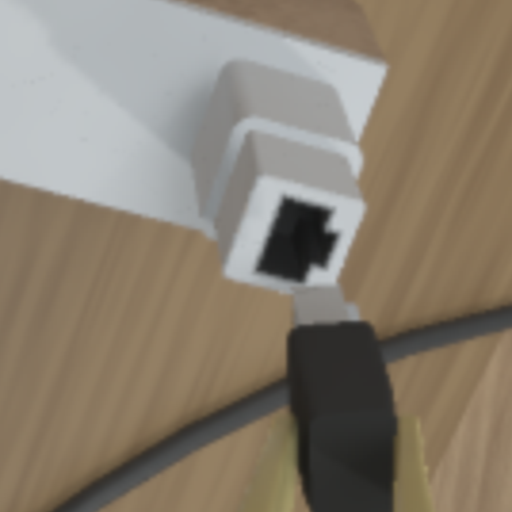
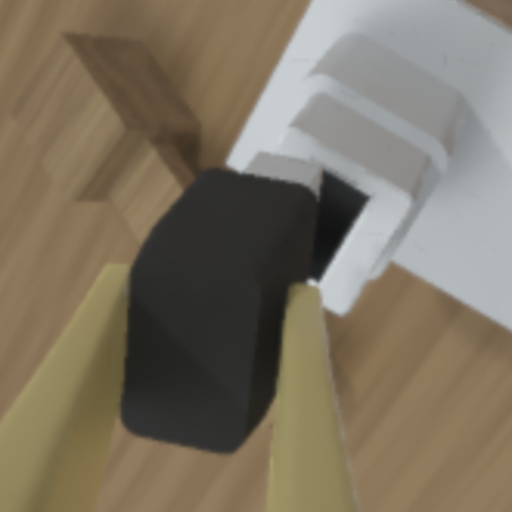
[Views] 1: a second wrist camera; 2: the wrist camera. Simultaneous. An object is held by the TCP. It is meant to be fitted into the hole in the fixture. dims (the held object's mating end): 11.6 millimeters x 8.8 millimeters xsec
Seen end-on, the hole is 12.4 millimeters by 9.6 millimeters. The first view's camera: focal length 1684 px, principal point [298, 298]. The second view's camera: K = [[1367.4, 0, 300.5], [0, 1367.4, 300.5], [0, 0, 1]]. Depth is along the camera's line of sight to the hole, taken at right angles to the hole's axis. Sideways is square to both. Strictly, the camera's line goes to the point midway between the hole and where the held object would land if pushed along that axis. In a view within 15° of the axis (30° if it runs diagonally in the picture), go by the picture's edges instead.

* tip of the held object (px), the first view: [315, 321]
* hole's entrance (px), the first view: [293, 240]
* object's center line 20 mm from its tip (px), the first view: [336, 399]
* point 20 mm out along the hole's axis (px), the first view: [311, 310]
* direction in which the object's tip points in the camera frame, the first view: [-0.12, -0.49, 0.86]
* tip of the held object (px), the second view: [285, 209]
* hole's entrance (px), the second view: [316, 224]
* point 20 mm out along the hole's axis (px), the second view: [276, 293]
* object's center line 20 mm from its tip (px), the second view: [236, 283]
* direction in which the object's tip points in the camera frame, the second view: [0.21, -0.39, 0.90]
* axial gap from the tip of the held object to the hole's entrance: 1.27 cm
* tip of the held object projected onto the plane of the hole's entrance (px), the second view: [310, 171]
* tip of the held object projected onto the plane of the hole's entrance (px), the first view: [304, 277]
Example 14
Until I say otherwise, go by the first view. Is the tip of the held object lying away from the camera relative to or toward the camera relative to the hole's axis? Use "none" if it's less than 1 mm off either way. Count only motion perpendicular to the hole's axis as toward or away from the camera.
away
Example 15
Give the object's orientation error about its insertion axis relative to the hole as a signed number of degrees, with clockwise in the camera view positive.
-21°
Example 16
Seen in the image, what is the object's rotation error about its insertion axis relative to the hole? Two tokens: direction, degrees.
anticlockwise 21
